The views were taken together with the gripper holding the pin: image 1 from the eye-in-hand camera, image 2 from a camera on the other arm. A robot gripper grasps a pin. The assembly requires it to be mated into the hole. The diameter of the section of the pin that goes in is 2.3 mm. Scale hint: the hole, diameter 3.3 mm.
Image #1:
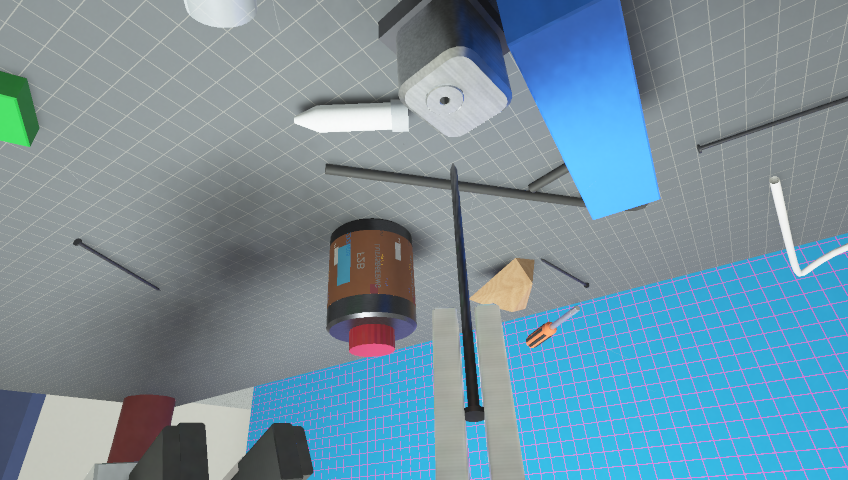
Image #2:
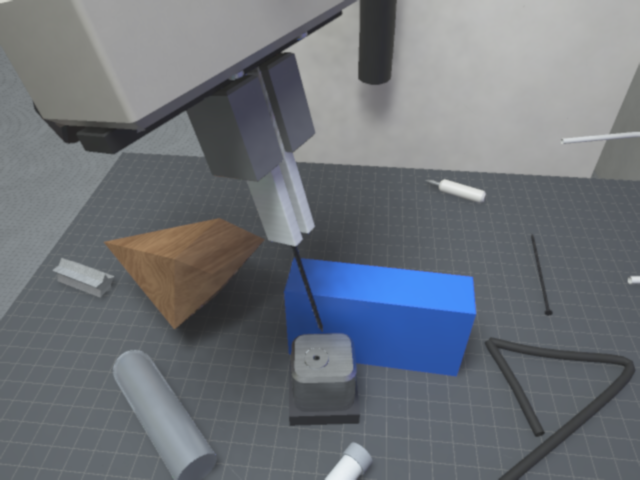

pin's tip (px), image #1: (452, 163)
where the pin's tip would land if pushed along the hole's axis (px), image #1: (446, 108)
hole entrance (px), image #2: (316, 357)
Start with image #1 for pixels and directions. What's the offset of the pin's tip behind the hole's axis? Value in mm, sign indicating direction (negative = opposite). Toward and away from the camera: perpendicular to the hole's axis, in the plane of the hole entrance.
3.6
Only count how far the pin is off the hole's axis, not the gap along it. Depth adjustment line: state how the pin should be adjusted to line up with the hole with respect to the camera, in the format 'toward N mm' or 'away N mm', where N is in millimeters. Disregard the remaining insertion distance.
toward 3.6 mm
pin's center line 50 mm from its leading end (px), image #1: (463, 288)
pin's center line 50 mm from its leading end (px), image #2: (295, 251)
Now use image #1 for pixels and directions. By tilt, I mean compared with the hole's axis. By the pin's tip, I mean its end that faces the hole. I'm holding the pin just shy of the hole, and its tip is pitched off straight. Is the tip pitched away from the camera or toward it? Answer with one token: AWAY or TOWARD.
AWAY
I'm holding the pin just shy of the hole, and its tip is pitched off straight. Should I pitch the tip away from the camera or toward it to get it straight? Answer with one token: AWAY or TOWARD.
TOWARD
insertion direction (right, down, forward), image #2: [0.00, 0.74, 0.67]
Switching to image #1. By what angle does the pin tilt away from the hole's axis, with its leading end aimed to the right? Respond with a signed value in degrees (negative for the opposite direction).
1.3
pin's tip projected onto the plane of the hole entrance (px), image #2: (322, 360)
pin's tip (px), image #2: (322, 331)
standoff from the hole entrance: 24.0 mm
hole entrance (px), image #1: (444, 101)
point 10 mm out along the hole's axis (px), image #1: (447, 122)
